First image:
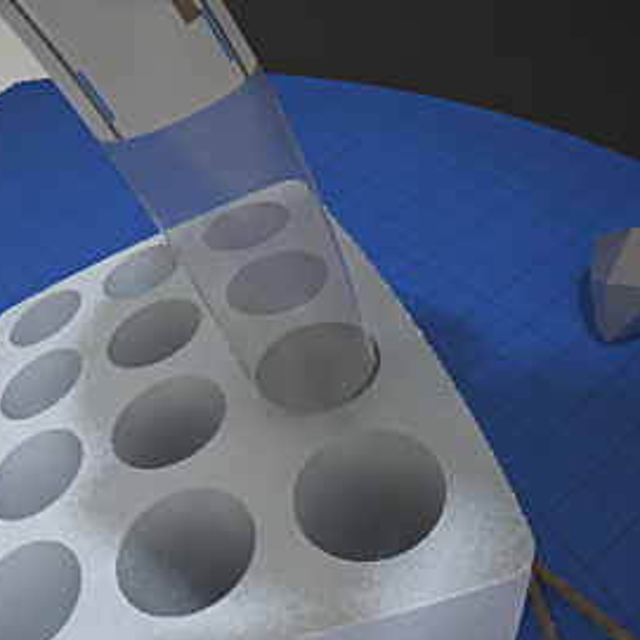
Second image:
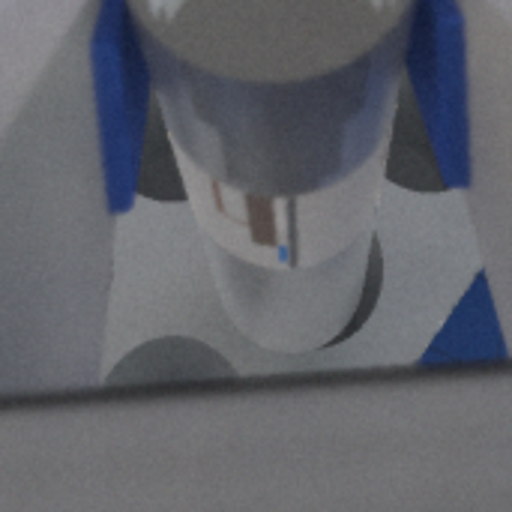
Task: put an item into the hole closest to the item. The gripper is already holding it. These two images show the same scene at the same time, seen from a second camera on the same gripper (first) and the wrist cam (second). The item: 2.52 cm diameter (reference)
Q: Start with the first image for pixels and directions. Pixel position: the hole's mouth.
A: (316, 363)

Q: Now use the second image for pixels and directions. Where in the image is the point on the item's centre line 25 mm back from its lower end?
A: (286, 226)

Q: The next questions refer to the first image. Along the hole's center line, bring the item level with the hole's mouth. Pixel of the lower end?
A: (314, 376)

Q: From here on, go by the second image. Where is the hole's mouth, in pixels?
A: (307, 261)

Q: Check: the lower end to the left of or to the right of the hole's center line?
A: left

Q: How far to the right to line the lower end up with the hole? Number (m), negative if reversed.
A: 0.0033

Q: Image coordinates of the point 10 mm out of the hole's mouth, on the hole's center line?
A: (310, 245)

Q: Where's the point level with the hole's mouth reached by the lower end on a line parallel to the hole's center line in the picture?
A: (288, 270)

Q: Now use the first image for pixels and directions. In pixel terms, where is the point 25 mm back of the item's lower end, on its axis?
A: (266, 263)

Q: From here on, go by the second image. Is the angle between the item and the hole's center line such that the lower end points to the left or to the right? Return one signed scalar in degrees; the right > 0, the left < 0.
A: 3

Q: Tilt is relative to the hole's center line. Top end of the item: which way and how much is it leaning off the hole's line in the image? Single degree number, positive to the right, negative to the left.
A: -3°

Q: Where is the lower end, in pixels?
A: (289, 266)

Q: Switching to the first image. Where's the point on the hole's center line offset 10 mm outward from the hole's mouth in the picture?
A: (302, 324)

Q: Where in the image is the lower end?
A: (311, 368)

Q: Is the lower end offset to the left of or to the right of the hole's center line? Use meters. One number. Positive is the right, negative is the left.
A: -0.0013

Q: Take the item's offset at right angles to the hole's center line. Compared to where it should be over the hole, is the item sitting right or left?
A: left
